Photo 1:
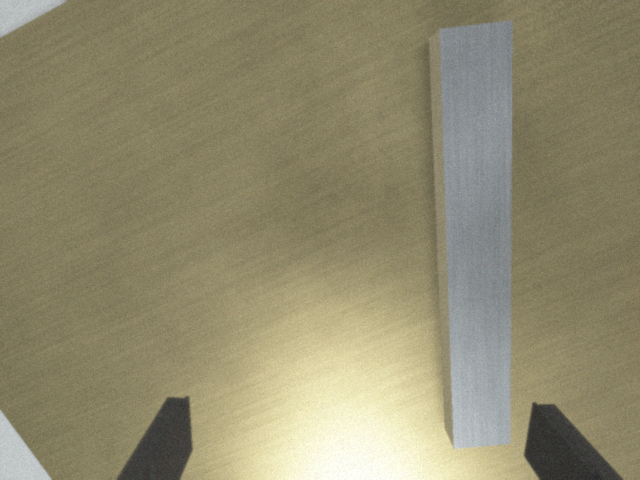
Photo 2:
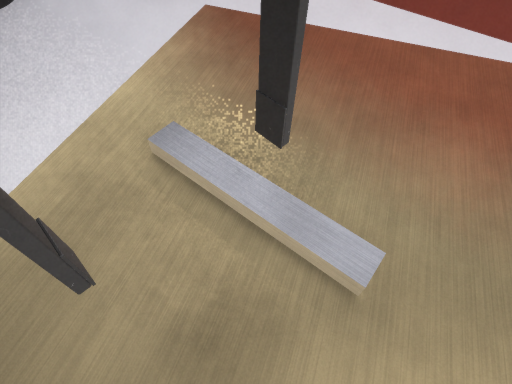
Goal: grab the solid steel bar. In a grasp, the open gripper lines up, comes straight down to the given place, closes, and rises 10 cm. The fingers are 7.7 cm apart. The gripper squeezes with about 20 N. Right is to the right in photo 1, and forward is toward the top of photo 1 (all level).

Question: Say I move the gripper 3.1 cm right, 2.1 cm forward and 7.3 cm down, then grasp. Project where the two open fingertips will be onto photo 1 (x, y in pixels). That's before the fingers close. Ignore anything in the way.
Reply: (324, 251) and (516, 254)

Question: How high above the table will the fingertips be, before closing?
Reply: 0.4 cm

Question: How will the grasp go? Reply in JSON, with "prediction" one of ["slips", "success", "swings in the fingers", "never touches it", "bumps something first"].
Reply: {"prediction": "success"}

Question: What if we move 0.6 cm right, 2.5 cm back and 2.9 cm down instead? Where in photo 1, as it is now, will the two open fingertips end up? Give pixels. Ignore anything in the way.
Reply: (246, 428) and (489, 432)

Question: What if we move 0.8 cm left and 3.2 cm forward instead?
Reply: (142, 291) and (507, 298)

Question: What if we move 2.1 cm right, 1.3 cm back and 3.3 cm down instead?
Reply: (293, 387) and (533, 391)
